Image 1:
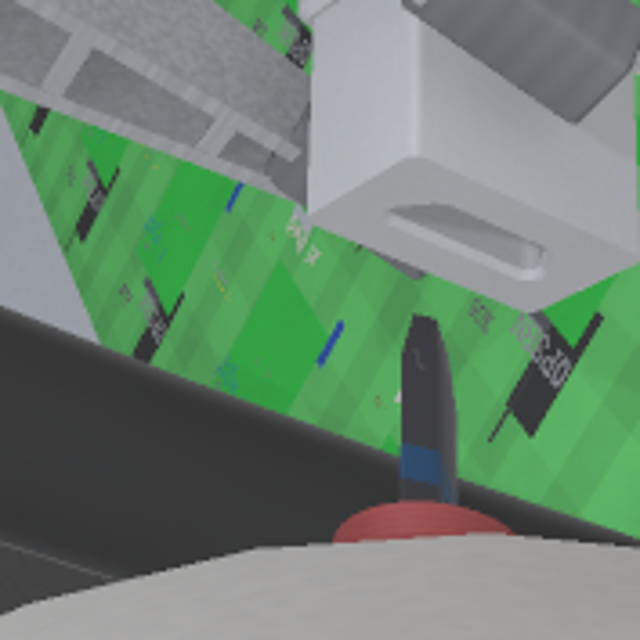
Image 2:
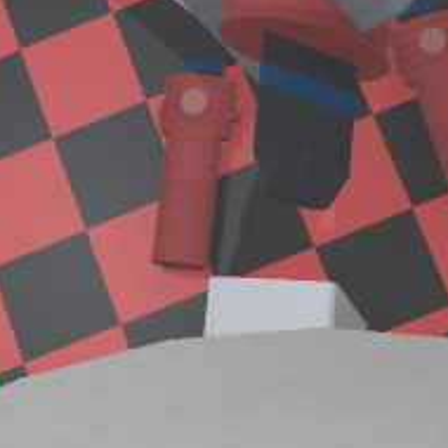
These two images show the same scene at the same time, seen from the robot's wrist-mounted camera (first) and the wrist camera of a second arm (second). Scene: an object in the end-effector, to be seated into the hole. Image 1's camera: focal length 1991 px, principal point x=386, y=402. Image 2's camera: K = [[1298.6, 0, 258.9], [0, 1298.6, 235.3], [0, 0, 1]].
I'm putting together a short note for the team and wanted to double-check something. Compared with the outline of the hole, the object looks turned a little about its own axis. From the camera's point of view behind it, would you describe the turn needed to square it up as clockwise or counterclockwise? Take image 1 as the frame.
Counterclockwise
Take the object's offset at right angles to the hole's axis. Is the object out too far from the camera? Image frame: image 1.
No
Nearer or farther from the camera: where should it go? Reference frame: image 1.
farther
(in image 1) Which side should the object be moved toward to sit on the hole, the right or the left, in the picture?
right
